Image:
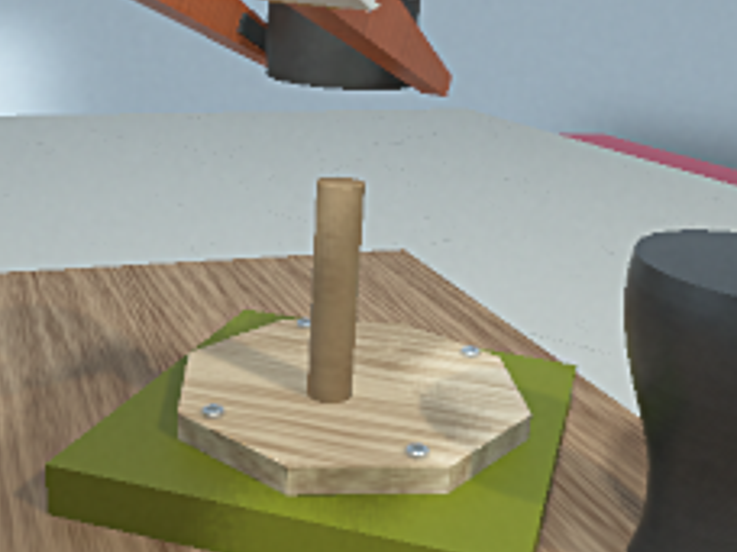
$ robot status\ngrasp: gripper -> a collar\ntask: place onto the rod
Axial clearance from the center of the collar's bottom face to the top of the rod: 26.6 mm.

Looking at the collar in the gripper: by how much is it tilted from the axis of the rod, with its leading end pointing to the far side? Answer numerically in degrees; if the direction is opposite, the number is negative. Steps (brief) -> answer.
If it were straight, the collar would be seen about 83° from end-on
It's seen about 83° from end-on
Its back end leans 83 - 83 = 0°
Answer: 0
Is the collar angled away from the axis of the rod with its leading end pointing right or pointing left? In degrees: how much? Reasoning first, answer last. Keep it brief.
Leading end at (340, 79)
10 mm back along its center line: (342, 38)
If it were straight, that would be at (342, 38)
The difference has a component of 0.0 px right
At about 4.1 px/mm, that's 0.0 / 4.1 = 0.0 mm
Its back end leans asin(0.0 / 10) = 0° that way
Answer: 0°
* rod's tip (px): (341, 182)
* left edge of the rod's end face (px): (316, 180)
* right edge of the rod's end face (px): (365, 183)
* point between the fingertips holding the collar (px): (360, 75)
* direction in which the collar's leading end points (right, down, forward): [-0.08, 0.94, 0.32]
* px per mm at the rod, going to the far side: 0.9
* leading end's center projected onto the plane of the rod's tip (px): (334, 184)
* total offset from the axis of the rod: 2.9 mm
